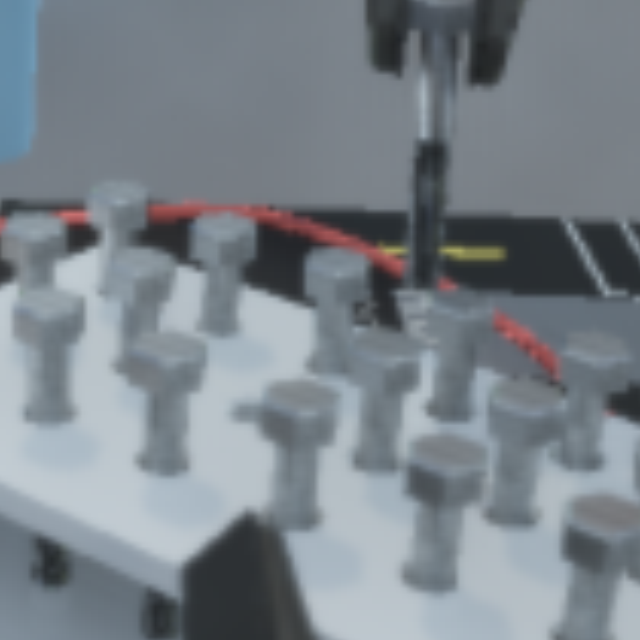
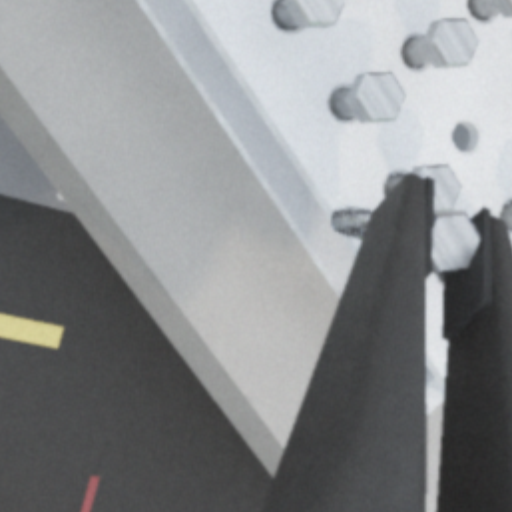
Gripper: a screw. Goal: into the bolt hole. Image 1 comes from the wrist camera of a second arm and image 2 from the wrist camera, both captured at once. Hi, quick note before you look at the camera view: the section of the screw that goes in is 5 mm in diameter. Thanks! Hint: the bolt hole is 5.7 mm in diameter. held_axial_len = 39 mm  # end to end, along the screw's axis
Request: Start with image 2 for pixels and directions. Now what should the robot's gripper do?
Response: Swing the screw's rear end 3° up in the image, pivoting on its tip. Move the screw 1.35 cm up in the image and 2.78 cm away from the camera. Then slide it straight in.
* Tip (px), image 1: (420, 286)
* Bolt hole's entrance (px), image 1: (252, 410)
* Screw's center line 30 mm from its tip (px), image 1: (439, 61)
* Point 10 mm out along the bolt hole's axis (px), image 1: (256, 334)
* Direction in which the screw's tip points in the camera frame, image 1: [0.00, 0.90, 0.44]
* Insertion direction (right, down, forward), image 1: [0.00, 0.87, 0.49]
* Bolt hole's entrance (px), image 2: (467, 136)
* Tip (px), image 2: (343, 220)
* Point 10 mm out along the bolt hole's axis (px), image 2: (495, 133)
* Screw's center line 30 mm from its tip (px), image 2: (424, 236)
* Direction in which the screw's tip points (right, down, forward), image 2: [-0.45, -0.07, 0.89]
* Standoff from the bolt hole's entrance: 0.76 cm
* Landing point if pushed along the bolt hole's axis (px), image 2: (326, 219)
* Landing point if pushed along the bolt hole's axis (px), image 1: (415, 339)
